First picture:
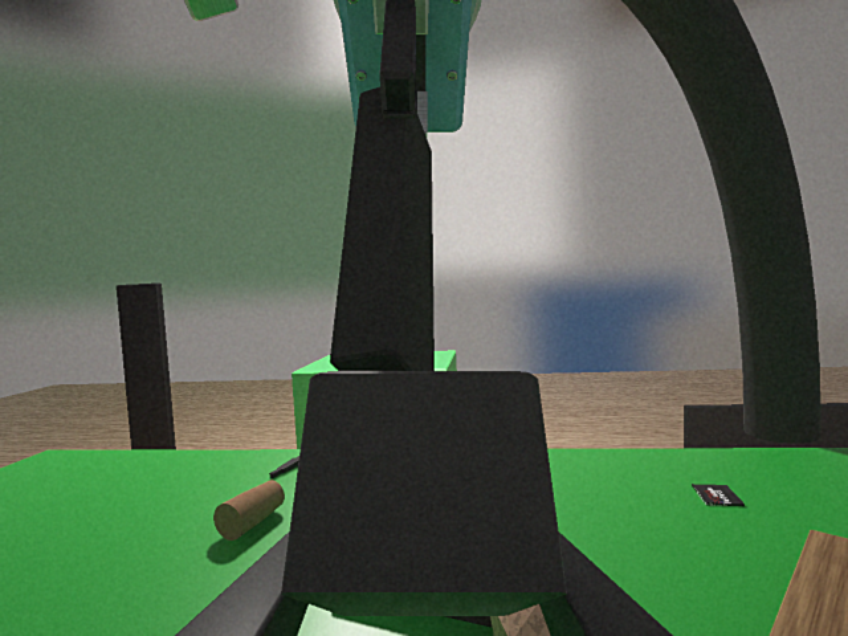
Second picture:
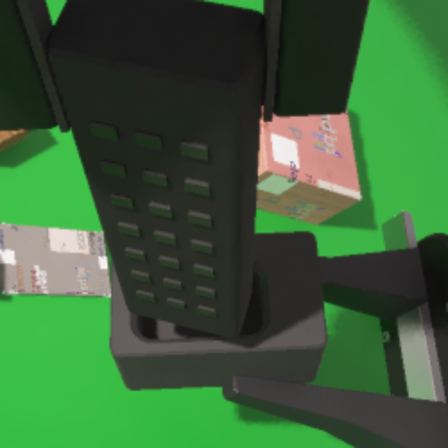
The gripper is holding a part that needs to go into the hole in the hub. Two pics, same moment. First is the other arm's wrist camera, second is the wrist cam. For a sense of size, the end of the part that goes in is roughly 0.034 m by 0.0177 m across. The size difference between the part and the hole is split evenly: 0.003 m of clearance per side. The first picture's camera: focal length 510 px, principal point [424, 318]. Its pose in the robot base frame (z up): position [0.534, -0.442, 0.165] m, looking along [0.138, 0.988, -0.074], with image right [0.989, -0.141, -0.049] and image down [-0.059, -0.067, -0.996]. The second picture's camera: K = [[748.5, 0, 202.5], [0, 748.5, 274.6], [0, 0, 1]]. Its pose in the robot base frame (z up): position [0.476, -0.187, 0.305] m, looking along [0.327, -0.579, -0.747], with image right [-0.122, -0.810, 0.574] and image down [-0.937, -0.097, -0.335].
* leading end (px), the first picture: [386, 386]
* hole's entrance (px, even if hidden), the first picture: [411, 443]
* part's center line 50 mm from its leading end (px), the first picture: [392, 240]
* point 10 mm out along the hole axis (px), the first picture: [411, 404]
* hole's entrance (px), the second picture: [199, 300]
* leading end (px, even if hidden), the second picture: [189, 299]
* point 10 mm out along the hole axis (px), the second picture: [198, 286]
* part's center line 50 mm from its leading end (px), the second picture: [178, 210]
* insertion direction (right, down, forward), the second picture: [0.04, 0.44, 0.90]
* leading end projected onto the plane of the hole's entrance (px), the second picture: [192, 320]
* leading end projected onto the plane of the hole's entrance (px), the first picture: [383, 446]
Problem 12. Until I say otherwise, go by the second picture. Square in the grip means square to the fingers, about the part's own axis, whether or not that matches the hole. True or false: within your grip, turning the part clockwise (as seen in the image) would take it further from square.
True
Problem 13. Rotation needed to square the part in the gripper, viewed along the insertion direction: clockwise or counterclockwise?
Counterclockwise
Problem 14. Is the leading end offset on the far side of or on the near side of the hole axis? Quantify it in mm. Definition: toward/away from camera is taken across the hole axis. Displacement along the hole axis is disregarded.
near side, 6.7 mm
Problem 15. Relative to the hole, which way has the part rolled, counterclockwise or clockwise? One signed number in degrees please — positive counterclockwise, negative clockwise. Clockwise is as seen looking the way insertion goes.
-18
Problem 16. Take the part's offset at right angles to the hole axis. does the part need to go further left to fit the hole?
no
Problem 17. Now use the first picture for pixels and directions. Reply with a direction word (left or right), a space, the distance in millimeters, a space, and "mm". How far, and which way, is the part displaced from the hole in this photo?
left 6.7 mm
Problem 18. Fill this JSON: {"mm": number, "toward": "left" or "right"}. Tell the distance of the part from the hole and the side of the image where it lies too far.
{"mm": 6.7, "toward": "left"}
